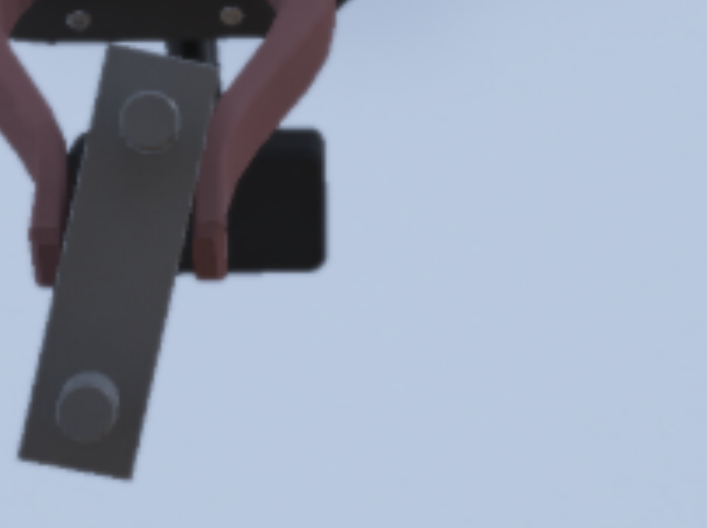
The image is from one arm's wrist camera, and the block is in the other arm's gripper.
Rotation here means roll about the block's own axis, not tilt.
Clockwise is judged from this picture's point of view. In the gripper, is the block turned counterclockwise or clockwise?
Clockwise
